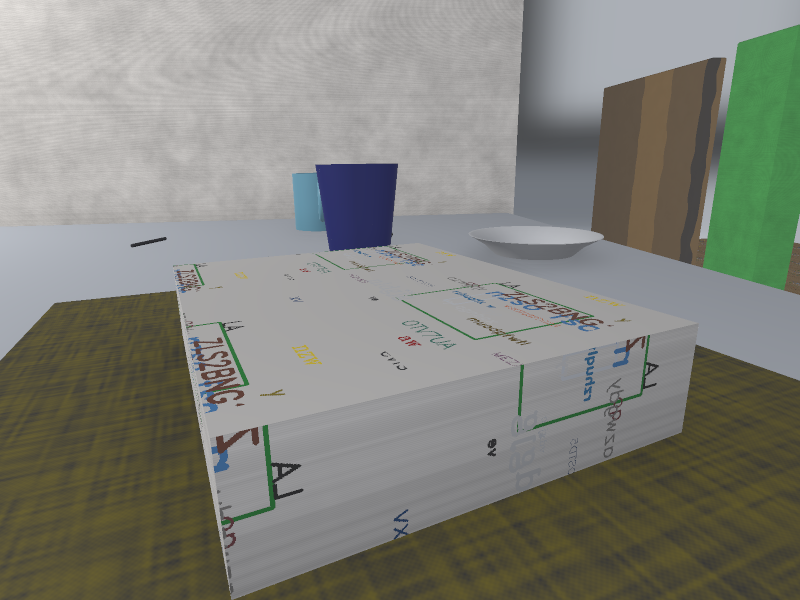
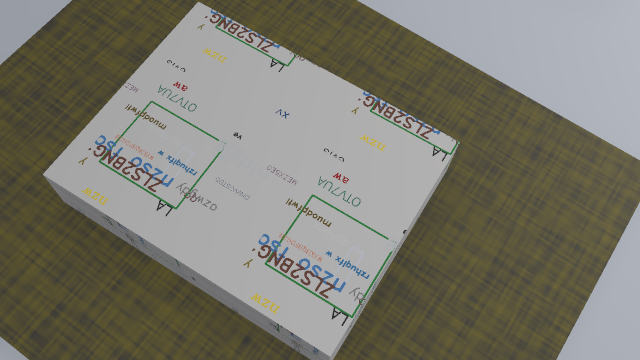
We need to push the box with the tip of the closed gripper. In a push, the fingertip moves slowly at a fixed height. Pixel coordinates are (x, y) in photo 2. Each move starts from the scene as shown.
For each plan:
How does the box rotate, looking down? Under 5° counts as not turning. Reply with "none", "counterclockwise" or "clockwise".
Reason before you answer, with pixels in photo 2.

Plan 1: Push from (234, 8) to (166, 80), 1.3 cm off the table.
Center of mass: (258, 172)
Looking along the push, its line passes 9.9 cm right of the center of mass.
Pushing on the right turns it counterclockwise.
Answer: counterclockwise

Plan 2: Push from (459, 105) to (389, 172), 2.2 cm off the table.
Center of mass: (258, 172)
Looking along the push, its line passes 6.1 cm left of the center of mass.
Pushing on the left turns it clockwise.
Answer: clockwise
